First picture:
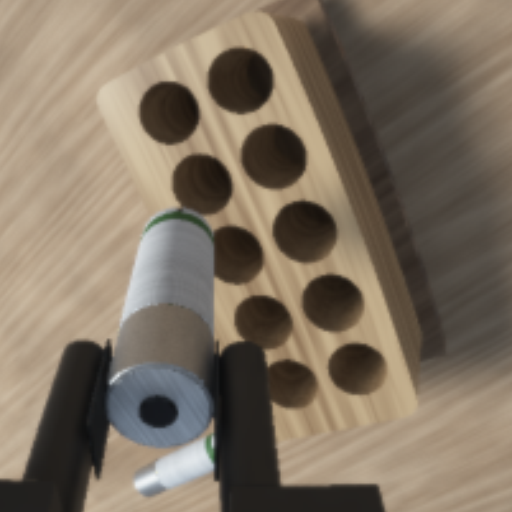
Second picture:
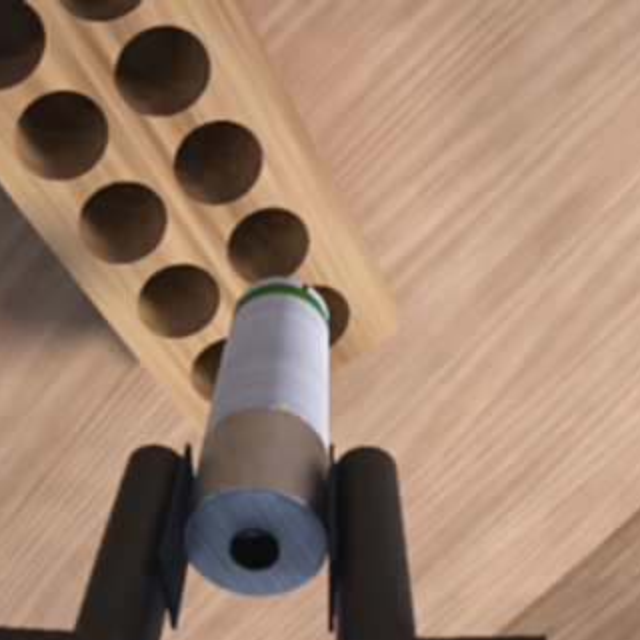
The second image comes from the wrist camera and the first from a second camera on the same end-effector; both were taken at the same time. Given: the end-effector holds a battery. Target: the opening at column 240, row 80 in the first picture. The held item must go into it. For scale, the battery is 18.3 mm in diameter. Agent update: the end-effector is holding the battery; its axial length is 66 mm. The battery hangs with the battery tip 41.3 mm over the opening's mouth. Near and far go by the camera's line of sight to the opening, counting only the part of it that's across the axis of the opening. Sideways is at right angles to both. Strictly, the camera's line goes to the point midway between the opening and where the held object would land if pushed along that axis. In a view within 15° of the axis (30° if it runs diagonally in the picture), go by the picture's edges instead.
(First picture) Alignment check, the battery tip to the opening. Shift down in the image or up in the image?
Up

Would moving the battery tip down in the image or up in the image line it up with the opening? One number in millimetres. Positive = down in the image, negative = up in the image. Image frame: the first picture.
-30.1

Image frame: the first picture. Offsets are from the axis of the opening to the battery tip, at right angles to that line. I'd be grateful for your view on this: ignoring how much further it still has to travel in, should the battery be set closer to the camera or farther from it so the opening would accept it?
closer

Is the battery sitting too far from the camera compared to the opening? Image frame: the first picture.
Yes

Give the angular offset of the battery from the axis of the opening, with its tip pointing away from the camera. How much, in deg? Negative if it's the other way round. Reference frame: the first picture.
13

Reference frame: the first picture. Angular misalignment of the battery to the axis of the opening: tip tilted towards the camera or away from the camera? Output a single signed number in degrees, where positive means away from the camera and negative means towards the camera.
13

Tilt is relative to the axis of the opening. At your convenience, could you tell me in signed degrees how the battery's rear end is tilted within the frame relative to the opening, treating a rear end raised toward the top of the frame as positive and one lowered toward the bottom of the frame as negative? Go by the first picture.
-14°

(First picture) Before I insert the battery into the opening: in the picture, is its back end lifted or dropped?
Dropped
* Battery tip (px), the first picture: (178, 240)
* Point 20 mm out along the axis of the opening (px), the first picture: (218, 85)
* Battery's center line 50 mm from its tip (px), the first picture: (164, 355)
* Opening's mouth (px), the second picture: (229, 371)
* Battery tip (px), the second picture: (280, 320)
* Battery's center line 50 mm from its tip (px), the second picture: (262, 474)
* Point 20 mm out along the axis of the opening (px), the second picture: (247, 415)
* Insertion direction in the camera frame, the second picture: [-0.34, -0.63, 0.70]
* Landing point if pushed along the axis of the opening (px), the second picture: (233, 237)
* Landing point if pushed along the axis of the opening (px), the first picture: (227, 198)
